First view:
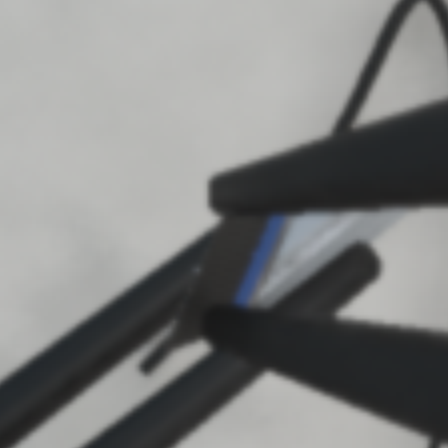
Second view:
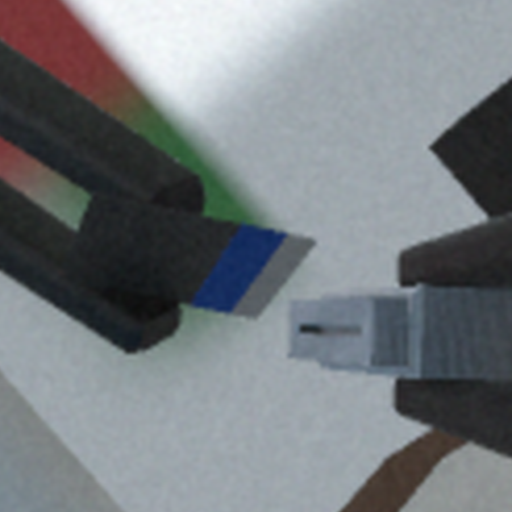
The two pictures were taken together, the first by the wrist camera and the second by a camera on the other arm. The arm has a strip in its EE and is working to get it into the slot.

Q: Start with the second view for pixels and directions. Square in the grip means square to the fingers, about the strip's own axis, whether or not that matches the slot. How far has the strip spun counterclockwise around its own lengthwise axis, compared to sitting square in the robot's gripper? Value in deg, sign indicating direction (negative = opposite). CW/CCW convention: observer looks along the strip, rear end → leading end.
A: -26

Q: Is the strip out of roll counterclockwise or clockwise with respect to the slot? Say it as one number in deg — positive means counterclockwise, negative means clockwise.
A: 26

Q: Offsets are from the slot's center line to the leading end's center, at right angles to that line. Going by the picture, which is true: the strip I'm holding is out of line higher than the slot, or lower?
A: higher

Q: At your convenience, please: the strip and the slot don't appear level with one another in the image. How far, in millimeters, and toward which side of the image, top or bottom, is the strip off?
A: Toward the top, 6.3 mm

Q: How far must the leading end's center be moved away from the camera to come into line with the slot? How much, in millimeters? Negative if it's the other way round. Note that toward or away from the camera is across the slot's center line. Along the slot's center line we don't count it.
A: -1.0

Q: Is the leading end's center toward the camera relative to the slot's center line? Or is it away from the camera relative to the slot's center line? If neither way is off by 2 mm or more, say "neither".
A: neither
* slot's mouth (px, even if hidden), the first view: [265, 238]
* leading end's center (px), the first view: [271, 265]
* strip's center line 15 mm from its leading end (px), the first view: [232, 276]
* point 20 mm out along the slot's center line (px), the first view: [201, 235]
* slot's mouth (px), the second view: [326, 330]
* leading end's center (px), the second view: [285, 281]
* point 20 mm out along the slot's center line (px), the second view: [182, 326]
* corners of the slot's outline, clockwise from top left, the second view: [297, 325], [360, 326], [360, 335], [297, 333]
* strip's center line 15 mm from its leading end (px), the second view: [177, 259]
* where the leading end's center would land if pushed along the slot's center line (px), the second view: [325, 283]
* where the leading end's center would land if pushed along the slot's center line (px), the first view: [288, 265]

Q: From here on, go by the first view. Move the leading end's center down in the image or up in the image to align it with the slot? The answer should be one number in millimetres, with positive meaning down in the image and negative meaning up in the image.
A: -4.5

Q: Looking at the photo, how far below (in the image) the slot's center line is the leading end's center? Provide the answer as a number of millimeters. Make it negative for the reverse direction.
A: 4.5
